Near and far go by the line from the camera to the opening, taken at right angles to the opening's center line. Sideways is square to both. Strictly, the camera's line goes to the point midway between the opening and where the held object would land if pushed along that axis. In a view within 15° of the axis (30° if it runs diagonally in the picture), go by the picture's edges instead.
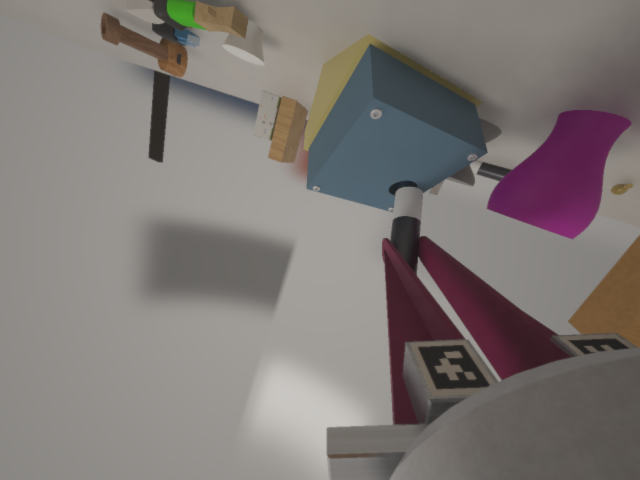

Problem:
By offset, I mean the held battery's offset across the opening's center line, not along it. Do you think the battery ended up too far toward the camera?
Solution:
No

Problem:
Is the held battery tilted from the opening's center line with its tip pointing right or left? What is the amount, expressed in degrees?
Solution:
Right, 10°
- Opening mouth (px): (402, 188)
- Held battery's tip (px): (409, 193)
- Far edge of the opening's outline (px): (403, 195)
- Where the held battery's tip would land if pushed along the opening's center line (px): (408, 190)
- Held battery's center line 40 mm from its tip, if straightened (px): (415, 247)
